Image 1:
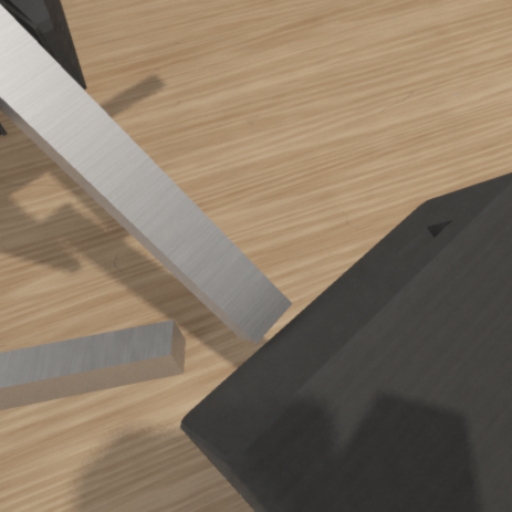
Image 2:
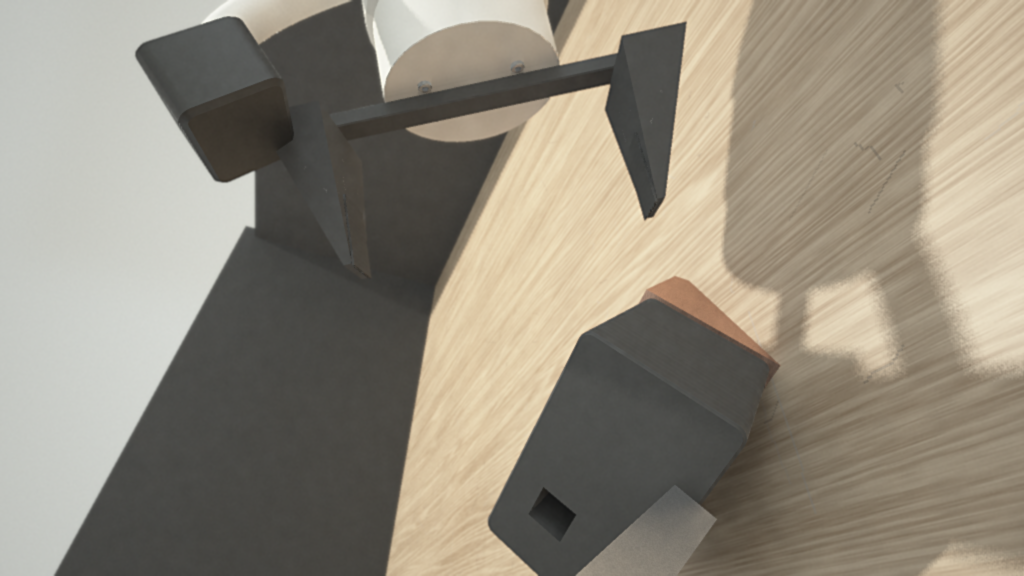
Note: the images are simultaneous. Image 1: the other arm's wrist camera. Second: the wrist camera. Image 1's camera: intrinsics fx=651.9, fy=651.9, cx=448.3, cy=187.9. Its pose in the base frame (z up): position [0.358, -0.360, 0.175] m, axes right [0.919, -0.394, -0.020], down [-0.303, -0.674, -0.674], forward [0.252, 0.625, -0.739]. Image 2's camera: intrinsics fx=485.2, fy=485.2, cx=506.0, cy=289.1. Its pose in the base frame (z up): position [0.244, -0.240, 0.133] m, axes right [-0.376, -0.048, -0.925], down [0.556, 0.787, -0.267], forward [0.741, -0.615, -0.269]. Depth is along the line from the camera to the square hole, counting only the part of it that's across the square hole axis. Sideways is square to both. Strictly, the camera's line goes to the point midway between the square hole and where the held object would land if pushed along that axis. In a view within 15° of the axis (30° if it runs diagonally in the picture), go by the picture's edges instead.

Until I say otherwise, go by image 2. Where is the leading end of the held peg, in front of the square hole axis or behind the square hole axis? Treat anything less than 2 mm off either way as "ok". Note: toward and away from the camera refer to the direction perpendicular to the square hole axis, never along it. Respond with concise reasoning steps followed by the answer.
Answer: Image 2: tip at (683, 518), square hole at (551, 514)
Image 1: tip at (265, 320), square hole at (421, 240)
Let g be the gap along the axis, d the offset away from image 2's camera, and s the offset to the right in image 2
s ≈ 27.5 mm
In image 2 it looks -22.1 mm out along the axis: 0.68 g + 0.73 d - 0.09 s = -22.1
In image 1 it looks 6.6 mm out along the axis: 0.97 g + 0.1 d + 0.2 s = 6.6
Solving: g = 4.3 mm, d = -30.9 mm
=> in front

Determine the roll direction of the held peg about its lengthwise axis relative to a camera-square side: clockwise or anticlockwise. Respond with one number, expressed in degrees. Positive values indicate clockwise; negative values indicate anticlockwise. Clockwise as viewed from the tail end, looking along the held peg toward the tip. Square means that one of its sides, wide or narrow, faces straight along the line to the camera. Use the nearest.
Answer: -4

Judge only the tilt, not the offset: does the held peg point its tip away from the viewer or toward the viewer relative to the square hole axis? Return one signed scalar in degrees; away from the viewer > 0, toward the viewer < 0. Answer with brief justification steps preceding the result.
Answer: If it were straight, the held peg would be seen about 35° from end-on
It's seen about 27° from end-on
Its tail end leans 35 - 27 = 8° toward the viewer, so its tip points away from the viewer
=> 8

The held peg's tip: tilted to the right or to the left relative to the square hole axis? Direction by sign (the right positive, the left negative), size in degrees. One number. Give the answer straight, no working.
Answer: 8
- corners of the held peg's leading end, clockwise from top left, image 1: (273, 300), (292, 303), (257, 343), (239, 337)
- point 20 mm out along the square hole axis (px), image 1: (366, 166)
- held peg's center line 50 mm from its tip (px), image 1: (98, 156)
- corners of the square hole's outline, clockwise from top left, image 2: (543, 486), (576, 514), (559, 542), (528, 514)
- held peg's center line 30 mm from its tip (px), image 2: (637, 571)
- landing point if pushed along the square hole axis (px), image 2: (686, 510)
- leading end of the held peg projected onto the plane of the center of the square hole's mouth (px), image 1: (276, 334)
